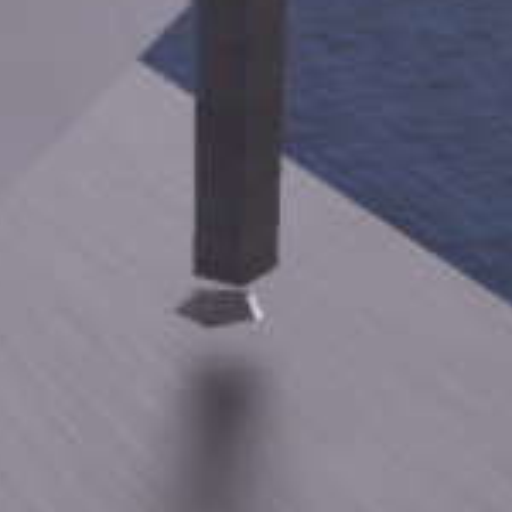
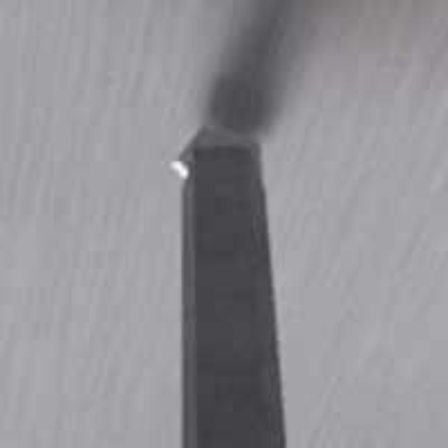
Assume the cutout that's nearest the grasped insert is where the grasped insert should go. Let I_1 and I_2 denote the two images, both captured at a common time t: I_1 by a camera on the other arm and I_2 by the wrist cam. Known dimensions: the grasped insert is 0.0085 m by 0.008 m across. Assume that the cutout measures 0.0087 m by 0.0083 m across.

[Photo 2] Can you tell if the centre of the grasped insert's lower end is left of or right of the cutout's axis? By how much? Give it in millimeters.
0 mm
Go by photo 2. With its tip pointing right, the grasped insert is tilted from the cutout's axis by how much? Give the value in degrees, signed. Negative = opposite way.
-7
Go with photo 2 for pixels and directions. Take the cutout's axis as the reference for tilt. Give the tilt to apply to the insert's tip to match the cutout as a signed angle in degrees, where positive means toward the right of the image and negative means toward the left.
+7°
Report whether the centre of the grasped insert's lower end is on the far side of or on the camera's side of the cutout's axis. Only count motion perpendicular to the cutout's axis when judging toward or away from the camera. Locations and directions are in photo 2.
camera's side
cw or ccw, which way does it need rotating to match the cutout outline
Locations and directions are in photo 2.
cw
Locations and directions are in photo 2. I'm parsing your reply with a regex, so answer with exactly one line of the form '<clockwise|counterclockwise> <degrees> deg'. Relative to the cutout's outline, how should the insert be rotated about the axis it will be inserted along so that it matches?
clockwise 18 deg
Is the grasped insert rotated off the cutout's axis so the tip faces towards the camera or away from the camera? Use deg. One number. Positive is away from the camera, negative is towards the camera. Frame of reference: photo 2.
5
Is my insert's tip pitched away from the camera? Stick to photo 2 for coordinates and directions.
Yes.
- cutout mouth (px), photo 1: (216, 306)
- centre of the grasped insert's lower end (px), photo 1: (233, 264)
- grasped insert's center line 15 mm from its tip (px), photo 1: (236, 130)
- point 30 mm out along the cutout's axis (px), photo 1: (236, 22)
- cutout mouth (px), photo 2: (222, 166)
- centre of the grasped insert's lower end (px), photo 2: (222, 178)
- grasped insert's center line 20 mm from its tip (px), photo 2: (227, 296)
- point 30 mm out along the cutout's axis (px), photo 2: (185, 360)
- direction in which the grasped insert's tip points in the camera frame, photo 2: [-0.13, -0.70, 0.70]
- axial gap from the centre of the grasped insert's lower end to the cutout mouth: 6 mm
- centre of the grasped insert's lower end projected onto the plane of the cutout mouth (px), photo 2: (228, 145)
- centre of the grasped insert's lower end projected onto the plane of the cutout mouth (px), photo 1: (229, 316)
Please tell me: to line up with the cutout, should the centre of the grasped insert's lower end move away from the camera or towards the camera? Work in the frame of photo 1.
away
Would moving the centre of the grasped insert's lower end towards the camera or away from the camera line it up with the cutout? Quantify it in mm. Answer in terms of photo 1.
2 mm away
